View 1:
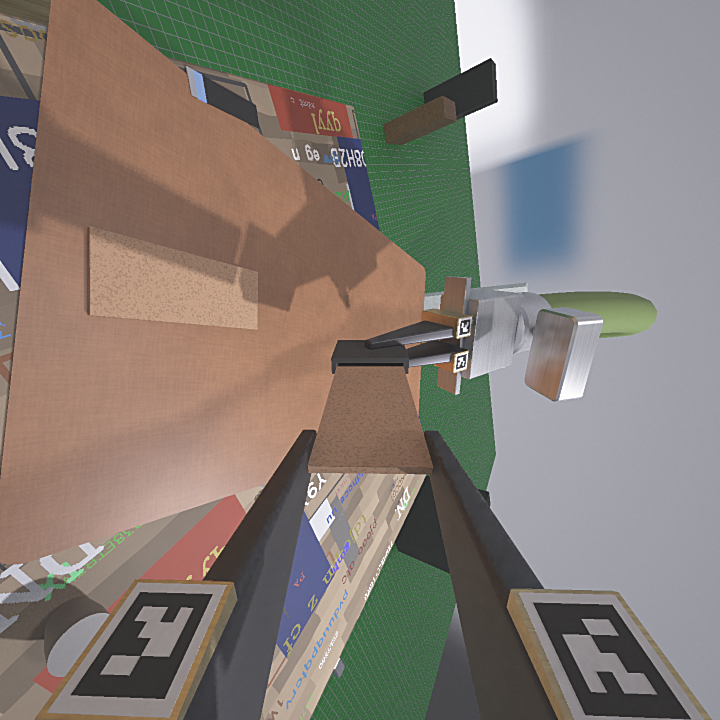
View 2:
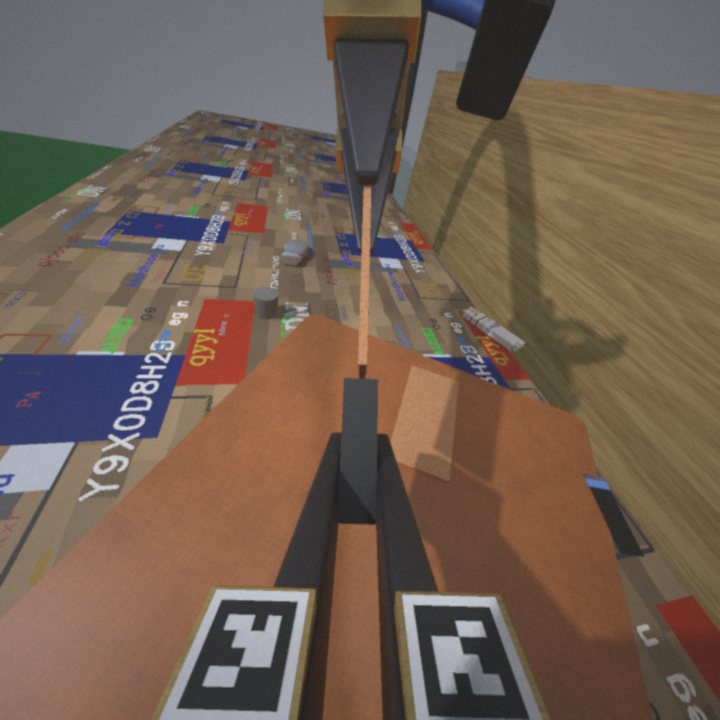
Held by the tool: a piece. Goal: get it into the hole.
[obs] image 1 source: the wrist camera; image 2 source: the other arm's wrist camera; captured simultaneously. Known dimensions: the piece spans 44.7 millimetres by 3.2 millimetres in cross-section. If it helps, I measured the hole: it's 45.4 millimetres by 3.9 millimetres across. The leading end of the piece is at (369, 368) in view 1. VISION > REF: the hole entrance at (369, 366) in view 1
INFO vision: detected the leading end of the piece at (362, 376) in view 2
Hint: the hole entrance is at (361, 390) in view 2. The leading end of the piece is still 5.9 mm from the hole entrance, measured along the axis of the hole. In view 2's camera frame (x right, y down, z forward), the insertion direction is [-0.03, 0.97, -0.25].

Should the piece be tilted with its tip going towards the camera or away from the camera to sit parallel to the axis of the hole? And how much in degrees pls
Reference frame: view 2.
0 degrees

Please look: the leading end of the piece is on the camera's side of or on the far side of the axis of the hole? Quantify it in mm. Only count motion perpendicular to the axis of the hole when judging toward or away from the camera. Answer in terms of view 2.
0 mm
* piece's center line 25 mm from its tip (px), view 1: (370, 384)
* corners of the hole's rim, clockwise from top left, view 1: (337, 363), (403, 363), (402, 368), (337, 368)
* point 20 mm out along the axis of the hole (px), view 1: (369, 377)
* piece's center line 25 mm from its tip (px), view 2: (363, 323)
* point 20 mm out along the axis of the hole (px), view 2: (362, 345)
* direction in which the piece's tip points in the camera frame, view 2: [-0.03, 0.97, -0.25]
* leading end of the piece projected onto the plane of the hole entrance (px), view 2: (362, 390)
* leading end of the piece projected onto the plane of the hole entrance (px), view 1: (369, 365)
